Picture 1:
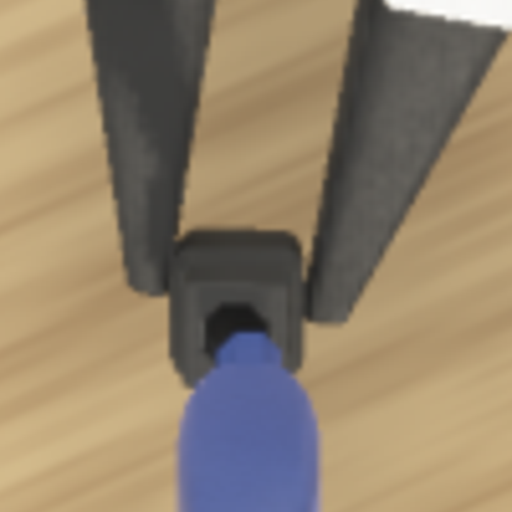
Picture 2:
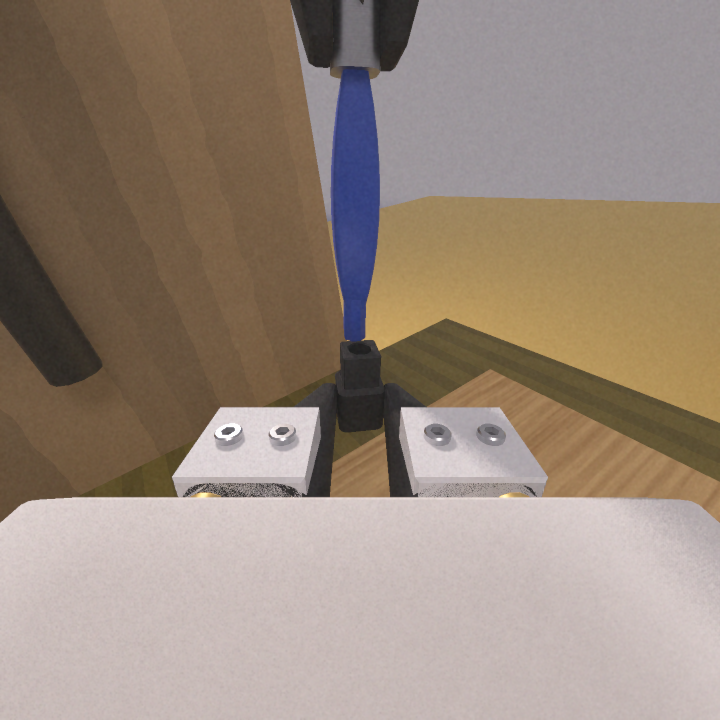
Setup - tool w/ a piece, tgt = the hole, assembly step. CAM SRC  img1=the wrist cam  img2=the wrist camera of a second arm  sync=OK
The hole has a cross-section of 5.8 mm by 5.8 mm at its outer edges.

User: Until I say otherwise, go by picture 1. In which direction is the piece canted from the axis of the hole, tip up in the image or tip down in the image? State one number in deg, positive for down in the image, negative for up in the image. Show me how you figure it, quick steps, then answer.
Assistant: Tip at [249, 361]
30 mm back along its center line: [248, 475]
If it were straight, that would be at [248, 456]
The difference has a component of 18.9 px down in the image
At about 13.94 px/mm, that's 18.9 / 13.94 = 1.4 mm
Its back end leans asin(1.4 / 30) = 3° that way, so its tip points up in the image
=> -3
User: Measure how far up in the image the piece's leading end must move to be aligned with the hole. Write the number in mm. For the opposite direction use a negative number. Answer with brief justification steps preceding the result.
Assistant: Tip at [249, 361], hole at [236, 337]
Gap along the axis ≈ 2.5 mm
Pushed straight in, it lands at [249, 355]
Its miss has a component of 18.0 px down in the image
Scale that way ≈ 11.19 px/mm
Offset = 18.0 / 11.19 = 1.6 mm
=> 1.6
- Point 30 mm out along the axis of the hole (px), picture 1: [231, 425]
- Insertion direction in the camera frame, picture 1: [0.00, -0.25, 0.97]
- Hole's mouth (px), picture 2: [359, 348]
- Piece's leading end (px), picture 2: [354, 337]
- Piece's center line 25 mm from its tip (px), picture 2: [354, 234]
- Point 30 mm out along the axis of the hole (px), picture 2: [362, 224]
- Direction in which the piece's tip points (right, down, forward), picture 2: [-0.01, 0.88, 0.47]
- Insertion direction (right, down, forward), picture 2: [-0.02, 0.86, 0.51]
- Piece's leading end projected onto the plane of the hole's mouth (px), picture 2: [354, 345]
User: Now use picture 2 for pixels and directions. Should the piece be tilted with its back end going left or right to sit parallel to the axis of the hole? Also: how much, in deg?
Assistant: 0°
